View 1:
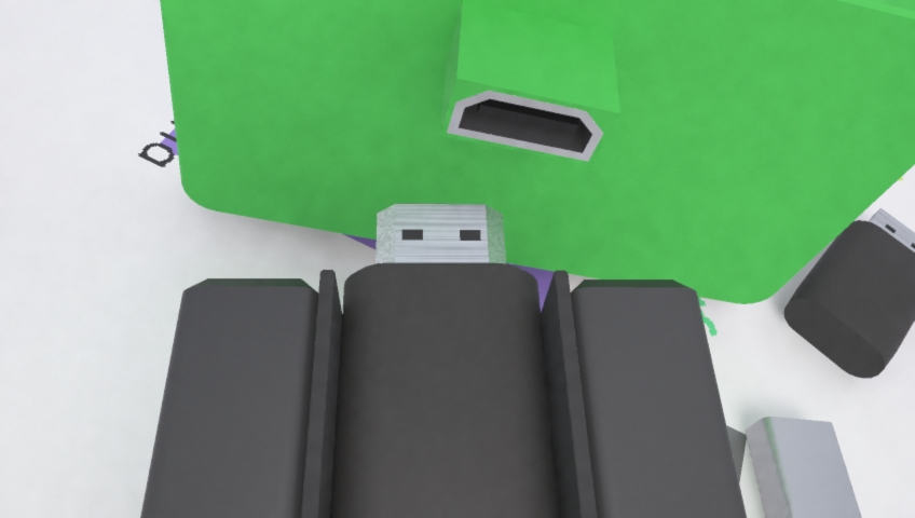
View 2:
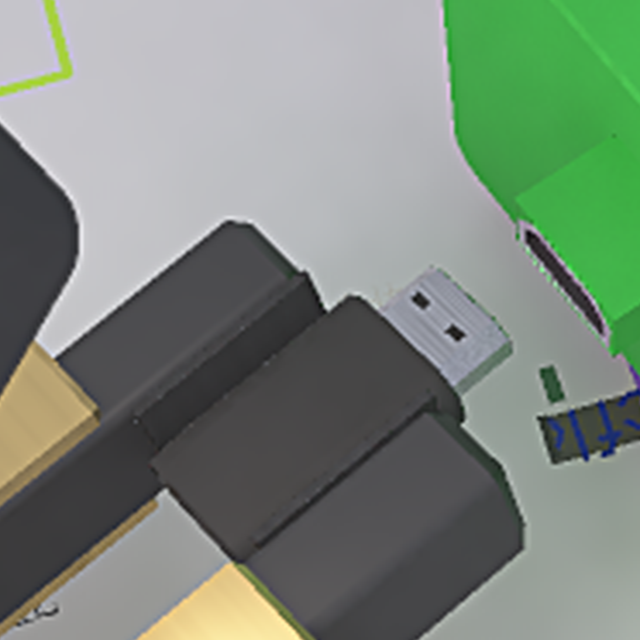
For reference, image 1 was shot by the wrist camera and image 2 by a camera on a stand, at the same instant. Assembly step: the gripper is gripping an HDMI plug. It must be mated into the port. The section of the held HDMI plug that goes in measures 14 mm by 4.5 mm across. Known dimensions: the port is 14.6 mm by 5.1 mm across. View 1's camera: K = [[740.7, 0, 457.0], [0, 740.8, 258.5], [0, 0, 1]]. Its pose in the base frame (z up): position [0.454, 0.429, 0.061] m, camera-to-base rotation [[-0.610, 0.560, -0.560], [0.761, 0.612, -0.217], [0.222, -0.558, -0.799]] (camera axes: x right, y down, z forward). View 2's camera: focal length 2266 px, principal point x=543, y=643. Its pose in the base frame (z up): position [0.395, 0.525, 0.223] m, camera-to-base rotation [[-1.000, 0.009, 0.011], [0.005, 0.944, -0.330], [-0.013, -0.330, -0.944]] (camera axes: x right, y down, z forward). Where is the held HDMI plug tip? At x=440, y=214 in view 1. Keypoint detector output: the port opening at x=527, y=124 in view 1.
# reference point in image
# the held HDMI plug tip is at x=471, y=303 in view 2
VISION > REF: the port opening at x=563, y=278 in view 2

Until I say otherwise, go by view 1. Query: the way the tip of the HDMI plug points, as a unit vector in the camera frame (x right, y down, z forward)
[-0.03, -0.86, 0.52]
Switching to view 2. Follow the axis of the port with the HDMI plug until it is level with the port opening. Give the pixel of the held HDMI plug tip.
x=524, y=269
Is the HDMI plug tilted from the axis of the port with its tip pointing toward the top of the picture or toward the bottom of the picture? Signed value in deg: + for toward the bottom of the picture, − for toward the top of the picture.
-6
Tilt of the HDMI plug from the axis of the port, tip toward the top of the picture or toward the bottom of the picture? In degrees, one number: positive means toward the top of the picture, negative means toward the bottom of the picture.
6
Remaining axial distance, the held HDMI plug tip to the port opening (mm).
7.4 mm
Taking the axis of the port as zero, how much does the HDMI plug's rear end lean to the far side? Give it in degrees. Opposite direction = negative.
1
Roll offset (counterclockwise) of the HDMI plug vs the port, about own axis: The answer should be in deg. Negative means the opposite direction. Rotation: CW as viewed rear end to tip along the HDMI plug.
10
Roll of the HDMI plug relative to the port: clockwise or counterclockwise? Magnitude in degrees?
Counterclockwise, 10°
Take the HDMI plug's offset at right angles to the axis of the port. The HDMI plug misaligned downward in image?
No
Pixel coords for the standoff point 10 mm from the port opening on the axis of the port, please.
x=488, y=328
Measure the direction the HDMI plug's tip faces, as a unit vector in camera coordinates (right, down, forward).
[0.75, -0.65, 0.15]
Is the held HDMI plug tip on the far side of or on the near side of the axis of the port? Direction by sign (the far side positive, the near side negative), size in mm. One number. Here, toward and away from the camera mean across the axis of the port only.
11.3
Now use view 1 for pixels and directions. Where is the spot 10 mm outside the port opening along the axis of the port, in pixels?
x=528, y=193
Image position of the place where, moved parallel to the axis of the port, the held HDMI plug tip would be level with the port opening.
x=444, y=165
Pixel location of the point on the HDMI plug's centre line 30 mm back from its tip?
x=445, y=484
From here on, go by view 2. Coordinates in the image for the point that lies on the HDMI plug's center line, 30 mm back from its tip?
x=264, y=474
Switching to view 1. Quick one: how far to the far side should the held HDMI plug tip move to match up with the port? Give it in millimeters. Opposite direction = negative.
-7.1
